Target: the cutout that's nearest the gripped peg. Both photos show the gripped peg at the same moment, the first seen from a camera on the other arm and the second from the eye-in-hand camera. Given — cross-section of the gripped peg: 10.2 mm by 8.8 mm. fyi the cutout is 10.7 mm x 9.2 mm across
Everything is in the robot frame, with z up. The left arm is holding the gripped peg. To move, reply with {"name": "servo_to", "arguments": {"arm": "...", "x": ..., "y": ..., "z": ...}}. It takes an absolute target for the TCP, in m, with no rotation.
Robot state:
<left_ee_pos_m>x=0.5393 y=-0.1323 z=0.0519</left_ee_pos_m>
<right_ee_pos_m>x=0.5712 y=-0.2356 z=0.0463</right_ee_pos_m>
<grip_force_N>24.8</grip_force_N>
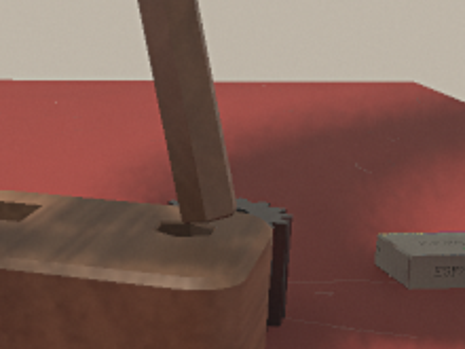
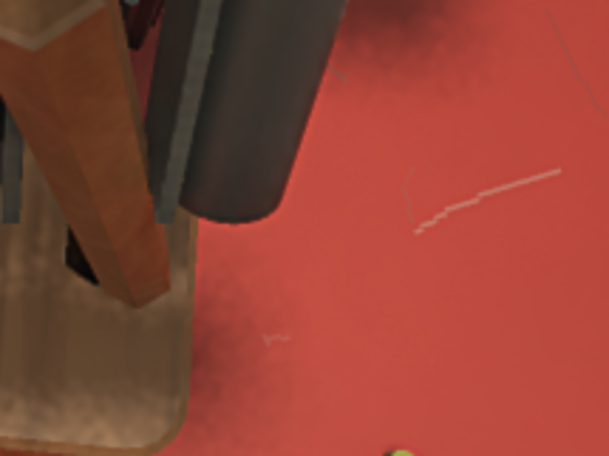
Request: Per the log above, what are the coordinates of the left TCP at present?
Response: x=0.5393 y=-0.1323 z=0.0519
